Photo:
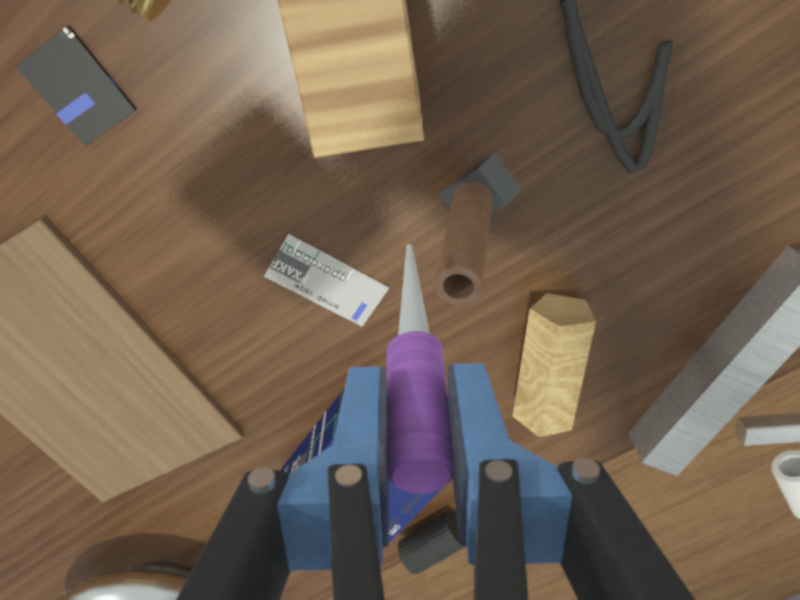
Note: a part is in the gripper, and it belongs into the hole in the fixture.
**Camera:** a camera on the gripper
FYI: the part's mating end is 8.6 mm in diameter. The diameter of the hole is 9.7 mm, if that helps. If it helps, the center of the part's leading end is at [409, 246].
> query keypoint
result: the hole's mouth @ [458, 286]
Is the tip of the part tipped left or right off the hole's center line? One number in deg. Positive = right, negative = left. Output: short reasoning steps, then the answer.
Tip at [409, 246]
50 mm back along its center line: [415, 368]
If it were straight, that would be at [377, 364]
The difference has a component of 38.6 px right
At about 4.21 px/mm, that's 38.6 / 4.21 = 9.2 mm
Its tail end leans asin(9.2 / 50) = 11° that way, so its tip points left
Answer: -11

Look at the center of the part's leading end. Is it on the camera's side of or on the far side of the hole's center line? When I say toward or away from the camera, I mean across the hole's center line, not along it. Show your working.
Tip at [409, 246], hole at [458, 286]
Gap along the axis ≈ 2.0 mm
Pushed straight in, it lands at [410, 243]
Its miss has a component of 32.8 px towards the camera
Scale that way ≈ 2.67 px/mm
Offset = 32.8 / 2.67 = 12.3 mm
Answer: Camera's side

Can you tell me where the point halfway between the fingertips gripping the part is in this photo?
[417, 397]

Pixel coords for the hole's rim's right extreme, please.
[473, 290]

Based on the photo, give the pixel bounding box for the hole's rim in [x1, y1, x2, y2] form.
[442, 274, 474, 299]

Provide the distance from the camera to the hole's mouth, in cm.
20.5 cm

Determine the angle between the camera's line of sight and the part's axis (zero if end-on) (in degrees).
35 deg

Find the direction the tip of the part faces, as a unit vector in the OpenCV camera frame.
[-0.02, -0.64, 0.77]

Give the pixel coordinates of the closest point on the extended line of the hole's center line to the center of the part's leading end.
[457, 290]
